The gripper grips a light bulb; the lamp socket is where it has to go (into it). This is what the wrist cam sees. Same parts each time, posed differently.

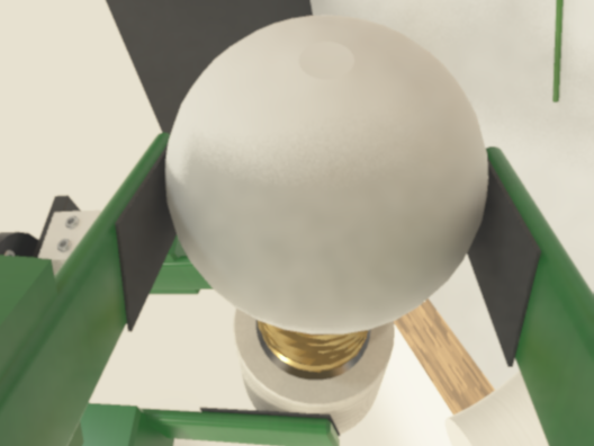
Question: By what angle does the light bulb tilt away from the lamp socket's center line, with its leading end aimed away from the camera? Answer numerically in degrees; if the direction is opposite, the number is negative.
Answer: 0
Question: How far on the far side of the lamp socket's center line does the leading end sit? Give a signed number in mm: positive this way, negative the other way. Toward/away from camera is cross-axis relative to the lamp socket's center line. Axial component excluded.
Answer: 0.0

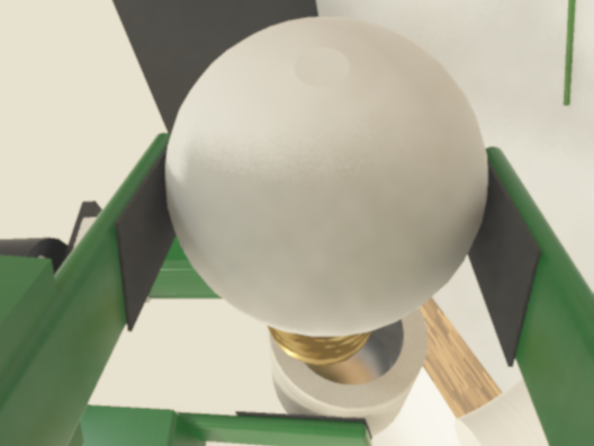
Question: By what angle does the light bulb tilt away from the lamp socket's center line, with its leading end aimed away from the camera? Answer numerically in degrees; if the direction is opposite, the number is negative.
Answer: 2
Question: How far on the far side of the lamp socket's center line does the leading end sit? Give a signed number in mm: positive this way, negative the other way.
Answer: 0.1
